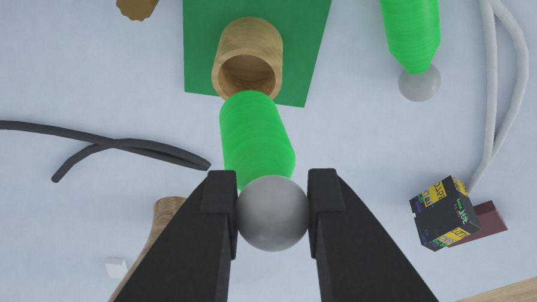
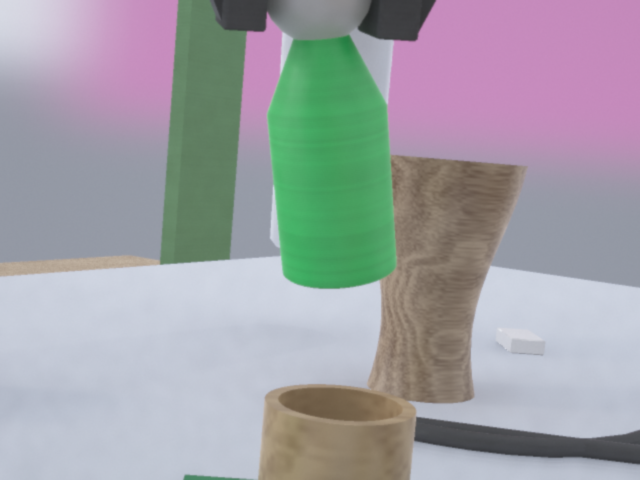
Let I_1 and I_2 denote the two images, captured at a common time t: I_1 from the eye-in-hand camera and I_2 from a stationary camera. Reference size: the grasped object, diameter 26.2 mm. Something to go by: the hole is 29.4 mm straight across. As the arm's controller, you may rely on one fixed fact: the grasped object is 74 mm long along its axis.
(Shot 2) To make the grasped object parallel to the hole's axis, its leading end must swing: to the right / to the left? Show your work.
Leading end at [339, 268]
50 mm back along its center line: [322, 47]
If it were straight, that would be at [358, 47]
The difference has a component of 35.1 px to the left
At about 4.59 px/mm, that's 35.1 / 4.59 = 7.6 mm
Its tail end leans asin(7.6 / 50) = 9° that way, so its leading end points to the right
Answer: Left
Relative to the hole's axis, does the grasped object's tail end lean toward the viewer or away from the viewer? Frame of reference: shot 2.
Toward
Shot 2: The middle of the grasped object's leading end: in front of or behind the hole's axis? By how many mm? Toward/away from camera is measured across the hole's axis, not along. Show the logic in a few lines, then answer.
Shot 2: leading end at [339, 268], hole at [340, 403]
Shot 1: leading end at [248, 117], hole at [246, 80]
Let g be the gap along the axis, d the offset away from shot 2's camera, and s the offset to the right in shot 2
s ≈ -2.9 mm
In shot 2 it looks 30.1 mm out along the axis: 0.97 g + 0.25 d = 30.1
In shot 1 it looks 15.8 mm out along the axis: 0.57 g + 0.82 d - 0.04 s = 15.8
Solving: g = 31.8 mm, d = -3.0 mm
Answer: In front, 3.0 mm
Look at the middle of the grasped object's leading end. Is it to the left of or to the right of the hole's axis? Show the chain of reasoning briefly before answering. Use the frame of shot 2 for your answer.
Leading end at [339, 268], hole at [340, 403]
Gap along the axis ≈ 32.0 mm
Pushed straight in, it lands at [327, 405]
Its miss has a component of 12.4 px to the left
Scale that way ≈ 4.3 px/mm
Offset = 12.4 / 4.3 = 2.9 mm
Answer: Left
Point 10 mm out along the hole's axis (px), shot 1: [245, 91]
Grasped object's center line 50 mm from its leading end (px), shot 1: [266, 187]
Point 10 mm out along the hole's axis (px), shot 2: [344, 361]
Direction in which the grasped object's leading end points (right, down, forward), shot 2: [0.08, 0.95, 0.31]
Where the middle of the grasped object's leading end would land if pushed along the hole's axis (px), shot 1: [253, 76]
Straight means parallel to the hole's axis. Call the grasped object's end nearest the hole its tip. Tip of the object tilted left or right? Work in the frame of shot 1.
Left
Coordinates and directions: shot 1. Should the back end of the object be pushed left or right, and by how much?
Left, 10°
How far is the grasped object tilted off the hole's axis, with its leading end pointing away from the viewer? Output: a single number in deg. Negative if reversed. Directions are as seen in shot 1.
13
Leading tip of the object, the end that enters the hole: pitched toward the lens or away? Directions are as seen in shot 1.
Away
